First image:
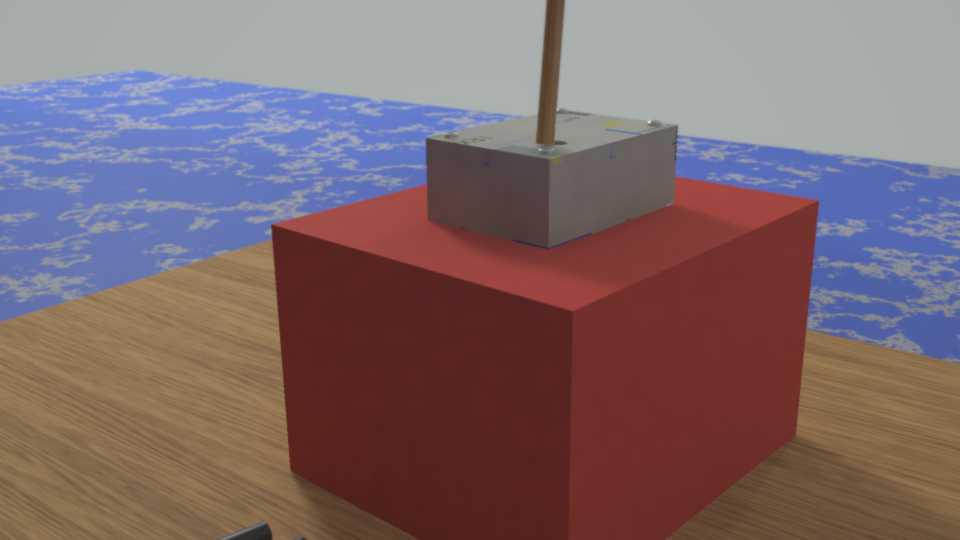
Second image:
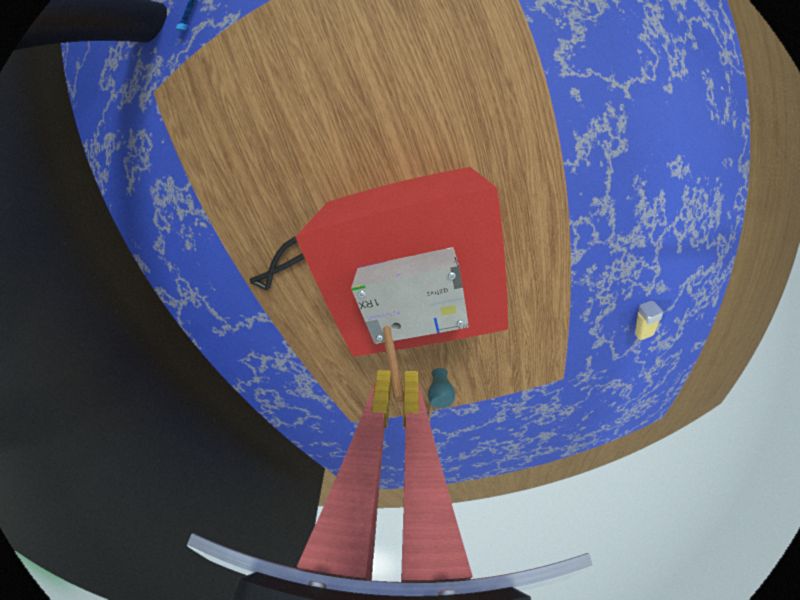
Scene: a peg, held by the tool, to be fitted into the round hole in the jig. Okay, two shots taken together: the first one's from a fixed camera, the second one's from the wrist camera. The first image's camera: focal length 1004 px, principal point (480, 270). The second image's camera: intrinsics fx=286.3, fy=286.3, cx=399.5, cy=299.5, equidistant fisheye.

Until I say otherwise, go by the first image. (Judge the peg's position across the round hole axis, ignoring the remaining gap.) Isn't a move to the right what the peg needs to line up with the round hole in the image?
Yes
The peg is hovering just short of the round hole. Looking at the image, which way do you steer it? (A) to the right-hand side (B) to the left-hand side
A
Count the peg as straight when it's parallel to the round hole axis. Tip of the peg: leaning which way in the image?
Left
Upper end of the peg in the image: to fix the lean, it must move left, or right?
left
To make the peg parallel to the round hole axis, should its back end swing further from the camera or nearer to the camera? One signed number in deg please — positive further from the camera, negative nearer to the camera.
-11.2
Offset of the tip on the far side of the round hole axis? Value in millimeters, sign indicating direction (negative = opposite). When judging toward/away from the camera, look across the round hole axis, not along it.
-5.8
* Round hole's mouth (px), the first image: (557, 142)
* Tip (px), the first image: (544, 144)
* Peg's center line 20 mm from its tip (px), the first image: (550, 75)
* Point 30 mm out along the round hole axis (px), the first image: (558, 41)
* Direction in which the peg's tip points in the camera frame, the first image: [-0.07, 0.99, 0.13]
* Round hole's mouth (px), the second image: (396, 326)
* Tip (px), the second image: (386, 329)
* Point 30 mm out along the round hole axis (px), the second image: (394, 358)
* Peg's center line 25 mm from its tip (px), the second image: (390, 352)
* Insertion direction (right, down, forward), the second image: [0.03, -0.57, 0.82]
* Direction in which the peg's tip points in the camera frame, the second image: [-0.14, -0.47, 0.87]
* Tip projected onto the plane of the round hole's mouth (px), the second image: (386, 328)
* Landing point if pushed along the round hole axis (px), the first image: (544, 146)
